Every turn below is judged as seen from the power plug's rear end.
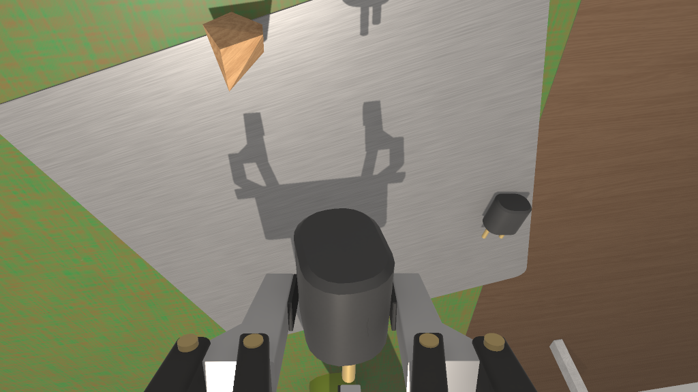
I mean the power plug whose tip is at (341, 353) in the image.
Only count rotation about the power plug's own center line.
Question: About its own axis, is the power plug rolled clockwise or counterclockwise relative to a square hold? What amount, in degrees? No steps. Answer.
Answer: counterclockwise, 14°
